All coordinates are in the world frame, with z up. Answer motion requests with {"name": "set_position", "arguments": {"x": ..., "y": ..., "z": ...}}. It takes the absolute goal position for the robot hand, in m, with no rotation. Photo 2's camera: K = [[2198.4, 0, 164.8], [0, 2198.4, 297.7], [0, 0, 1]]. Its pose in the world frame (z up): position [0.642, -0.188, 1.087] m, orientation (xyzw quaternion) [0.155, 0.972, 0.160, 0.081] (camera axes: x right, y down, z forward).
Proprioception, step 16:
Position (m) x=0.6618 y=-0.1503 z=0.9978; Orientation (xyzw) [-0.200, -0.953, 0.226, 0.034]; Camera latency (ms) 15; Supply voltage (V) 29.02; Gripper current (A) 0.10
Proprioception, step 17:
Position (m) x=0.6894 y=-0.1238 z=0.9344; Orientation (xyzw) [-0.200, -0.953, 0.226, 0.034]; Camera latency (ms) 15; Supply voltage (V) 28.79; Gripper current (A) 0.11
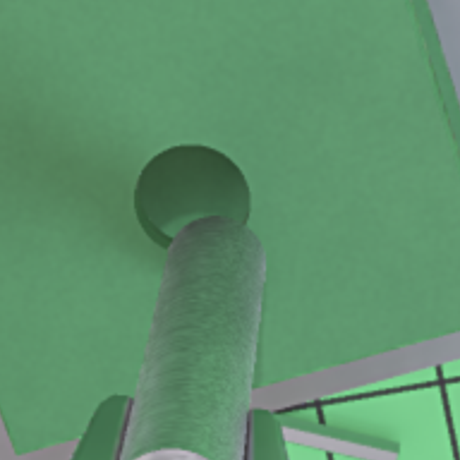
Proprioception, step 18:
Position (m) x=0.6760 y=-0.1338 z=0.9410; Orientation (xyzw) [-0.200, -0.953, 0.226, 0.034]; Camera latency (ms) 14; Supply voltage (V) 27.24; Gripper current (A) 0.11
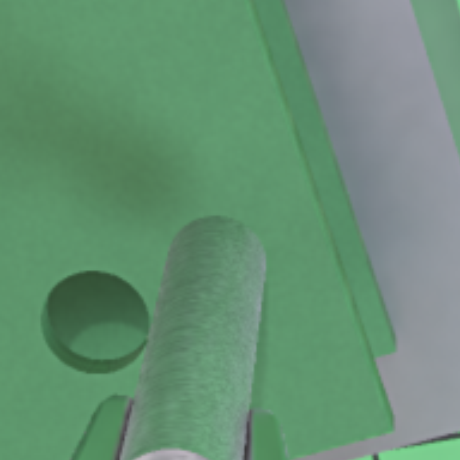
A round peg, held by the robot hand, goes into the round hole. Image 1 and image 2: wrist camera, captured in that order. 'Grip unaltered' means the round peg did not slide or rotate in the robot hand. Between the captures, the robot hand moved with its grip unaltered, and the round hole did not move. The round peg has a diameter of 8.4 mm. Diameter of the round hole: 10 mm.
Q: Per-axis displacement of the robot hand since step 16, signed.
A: x=0.0142 y=0.0165 z=-0.0568

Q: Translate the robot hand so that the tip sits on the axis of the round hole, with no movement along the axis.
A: {"name": "set_position", "arguments": {"x": 0.6903, "y": -0.1286, "z": 0.9410}}
